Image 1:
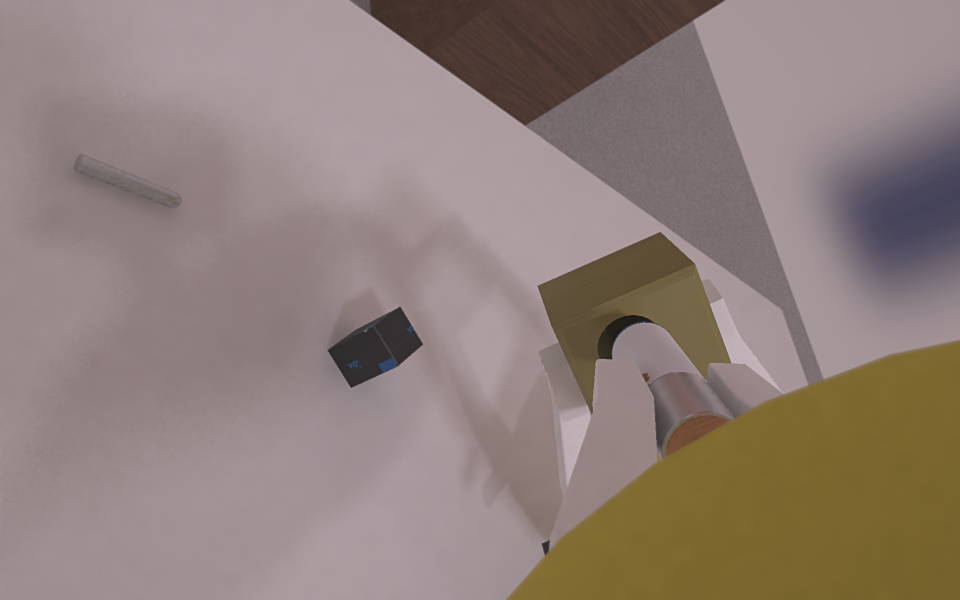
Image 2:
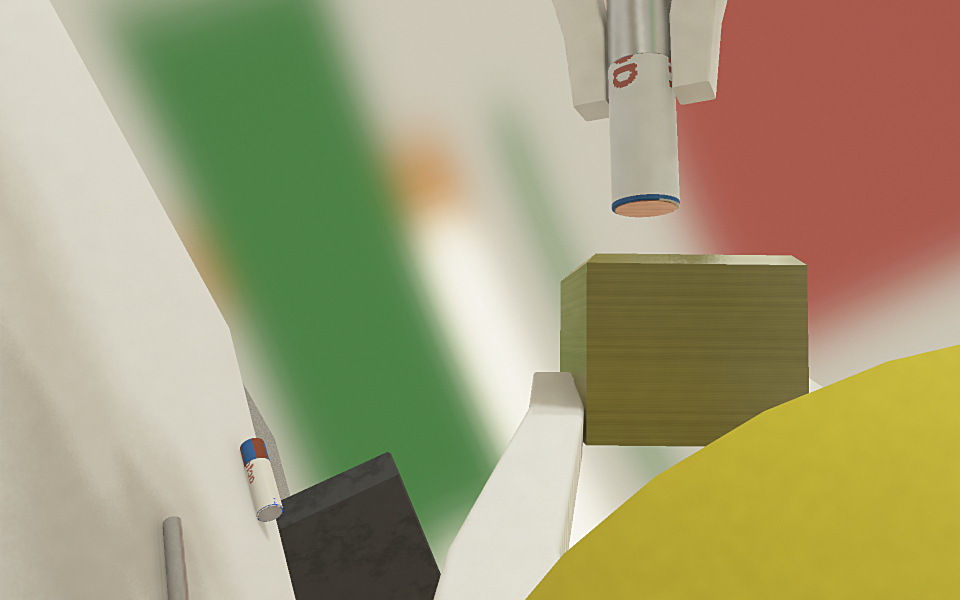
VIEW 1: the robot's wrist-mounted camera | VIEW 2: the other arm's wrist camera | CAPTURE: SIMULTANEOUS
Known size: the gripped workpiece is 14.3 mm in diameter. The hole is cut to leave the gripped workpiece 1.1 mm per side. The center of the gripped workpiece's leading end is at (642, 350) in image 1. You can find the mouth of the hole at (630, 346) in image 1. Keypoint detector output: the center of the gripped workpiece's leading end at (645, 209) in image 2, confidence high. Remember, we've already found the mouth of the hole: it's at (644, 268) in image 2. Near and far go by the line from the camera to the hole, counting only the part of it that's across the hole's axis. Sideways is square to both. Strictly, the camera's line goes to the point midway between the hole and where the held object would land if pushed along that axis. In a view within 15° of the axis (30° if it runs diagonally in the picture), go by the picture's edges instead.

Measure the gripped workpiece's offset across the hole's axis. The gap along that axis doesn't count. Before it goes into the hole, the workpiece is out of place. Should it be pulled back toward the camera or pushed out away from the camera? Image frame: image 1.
Pushed out

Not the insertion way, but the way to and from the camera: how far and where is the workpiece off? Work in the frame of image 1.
4.2 mm too close to the camera

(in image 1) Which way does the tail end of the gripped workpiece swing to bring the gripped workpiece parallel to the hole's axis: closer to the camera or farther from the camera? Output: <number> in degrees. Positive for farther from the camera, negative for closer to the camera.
5

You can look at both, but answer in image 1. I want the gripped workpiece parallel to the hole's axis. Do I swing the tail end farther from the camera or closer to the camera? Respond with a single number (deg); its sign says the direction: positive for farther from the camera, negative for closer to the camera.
5

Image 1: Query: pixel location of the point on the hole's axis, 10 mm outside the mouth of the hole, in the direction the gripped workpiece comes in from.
(640, 363)

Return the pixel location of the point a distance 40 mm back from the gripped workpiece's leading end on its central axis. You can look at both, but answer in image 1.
(689, 426)

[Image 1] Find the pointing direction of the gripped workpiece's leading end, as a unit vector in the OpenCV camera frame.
[0.01, -0.26, 0.96]

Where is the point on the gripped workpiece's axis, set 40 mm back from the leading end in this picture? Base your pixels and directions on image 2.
(639, 34)

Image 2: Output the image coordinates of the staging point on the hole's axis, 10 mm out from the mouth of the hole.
(644, 220)

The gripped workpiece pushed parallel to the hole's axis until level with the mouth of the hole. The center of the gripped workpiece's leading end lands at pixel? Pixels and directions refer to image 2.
(645, 270)

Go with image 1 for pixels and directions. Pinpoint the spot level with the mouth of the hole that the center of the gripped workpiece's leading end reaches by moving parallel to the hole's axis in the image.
(629, 329)

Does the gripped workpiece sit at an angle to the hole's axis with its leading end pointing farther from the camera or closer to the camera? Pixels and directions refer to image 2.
Closer

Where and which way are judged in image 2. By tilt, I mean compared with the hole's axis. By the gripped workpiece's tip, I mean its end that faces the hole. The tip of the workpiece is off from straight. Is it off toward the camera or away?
toward
